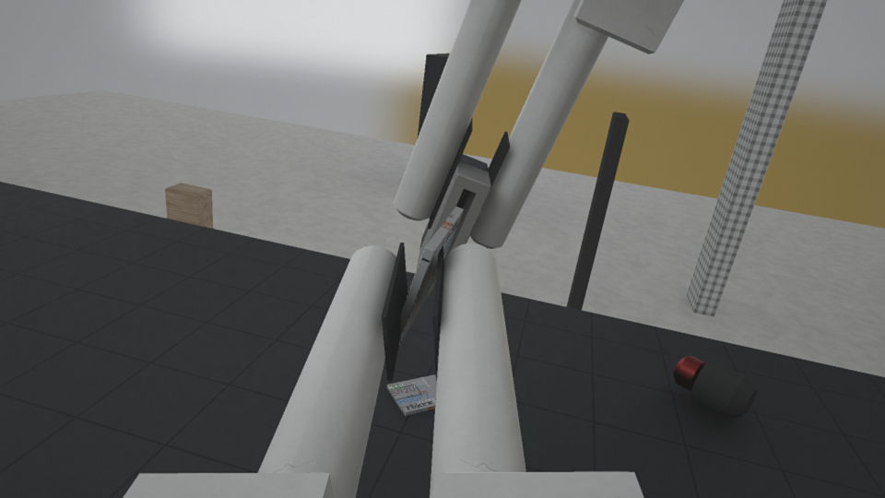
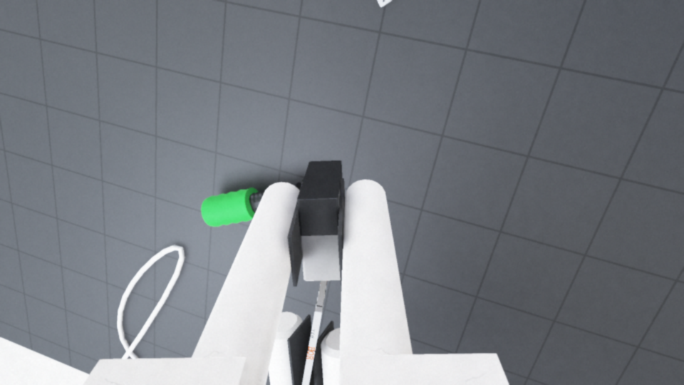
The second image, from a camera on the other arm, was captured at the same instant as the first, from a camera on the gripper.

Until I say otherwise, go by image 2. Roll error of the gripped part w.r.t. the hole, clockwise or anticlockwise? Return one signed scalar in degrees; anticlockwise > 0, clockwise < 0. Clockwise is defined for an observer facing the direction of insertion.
2
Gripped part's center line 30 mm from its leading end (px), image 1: (413, 294)
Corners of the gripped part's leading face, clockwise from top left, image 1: (456, 206), (464, 209), (433, 288), (426, 285)
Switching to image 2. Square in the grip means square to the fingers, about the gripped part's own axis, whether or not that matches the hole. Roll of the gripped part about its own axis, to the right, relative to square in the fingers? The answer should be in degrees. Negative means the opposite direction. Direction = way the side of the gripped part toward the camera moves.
22
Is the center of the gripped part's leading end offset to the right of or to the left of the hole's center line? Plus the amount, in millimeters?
Left, 1.9 mm
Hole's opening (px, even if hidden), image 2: (326, 251)
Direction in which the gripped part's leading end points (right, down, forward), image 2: [0.16, -0.92, -0.36]
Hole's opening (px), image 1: (452, 230)
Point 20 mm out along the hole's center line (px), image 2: (330, 306)
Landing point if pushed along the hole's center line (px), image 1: (445, 229)
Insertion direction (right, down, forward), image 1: [0.03, -0.41, 0.91]
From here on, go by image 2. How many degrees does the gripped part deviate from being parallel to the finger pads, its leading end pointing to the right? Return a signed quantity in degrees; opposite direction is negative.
11
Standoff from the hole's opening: 13.4 mm
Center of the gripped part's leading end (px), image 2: (322, 288)
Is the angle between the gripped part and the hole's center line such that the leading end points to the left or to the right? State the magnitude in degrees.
Right, 12 degrees
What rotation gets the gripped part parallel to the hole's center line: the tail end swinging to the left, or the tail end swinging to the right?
Right
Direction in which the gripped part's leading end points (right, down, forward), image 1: [0.22, -0.33, 0.92]
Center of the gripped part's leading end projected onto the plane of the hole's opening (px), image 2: (320, 251)
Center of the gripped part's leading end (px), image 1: (444, 248)
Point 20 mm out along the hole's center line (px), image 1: (451, 260)
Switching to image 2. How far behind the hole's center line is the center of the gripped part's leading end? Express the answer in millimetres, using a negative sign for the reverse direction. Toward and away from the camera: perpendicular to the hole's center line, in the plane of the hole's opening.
0.5
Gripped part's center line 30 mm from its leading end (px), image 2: (309, 361)
